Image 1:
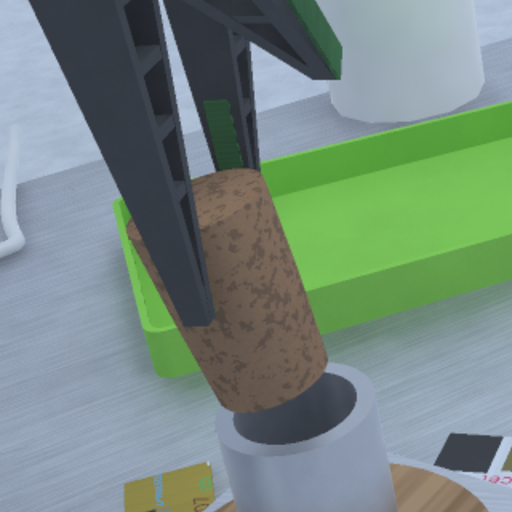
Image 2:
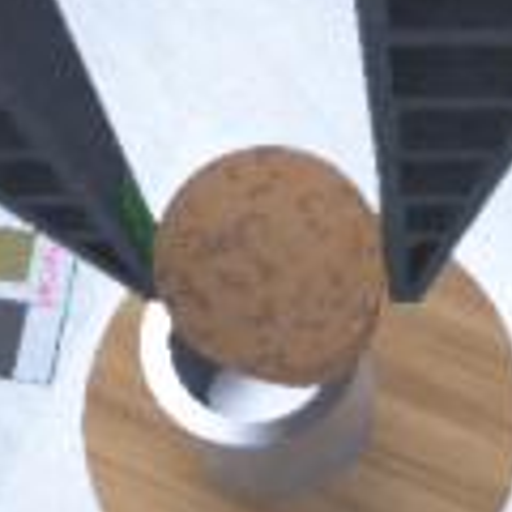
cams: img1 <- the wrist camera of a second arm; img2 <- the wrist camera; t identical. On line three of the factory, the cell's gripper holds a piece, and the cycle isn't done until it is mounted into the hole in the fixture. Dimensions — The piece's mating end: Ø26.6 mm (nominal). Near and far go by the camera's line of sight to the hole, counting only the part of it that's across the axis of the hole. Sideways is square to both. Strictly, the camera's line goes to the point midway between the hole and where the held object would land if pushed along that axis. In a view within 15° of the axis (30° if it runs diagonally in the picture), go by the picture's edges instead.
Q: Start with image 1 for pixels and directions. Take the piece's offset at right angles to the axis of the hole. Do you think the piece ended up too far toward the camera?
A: Yes

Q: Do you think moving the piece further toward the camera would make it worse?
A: Yes

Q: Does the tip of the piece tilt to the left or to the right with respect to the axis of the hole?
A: right

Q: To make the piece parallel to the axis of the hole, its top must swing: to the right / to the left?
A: right
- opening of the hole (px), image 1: [295, 406]
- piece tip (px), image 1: [273, 377]
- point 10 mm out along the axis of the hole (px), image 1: [286, 369]
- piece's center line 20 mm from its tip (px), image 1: [238, 298]
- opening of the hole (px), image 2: [252, 338]
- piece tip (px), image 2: [298, 309]
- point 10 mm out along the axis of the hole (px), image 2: [244, 319]
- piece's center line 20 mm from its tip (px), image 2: [286, 288]
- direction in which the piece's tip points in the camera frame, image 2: [-0.01, 0.06, 1.00]
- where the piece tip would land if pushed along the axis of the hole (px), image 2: [306, 335]
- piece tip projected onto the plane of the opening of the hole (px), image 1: [286, 430]
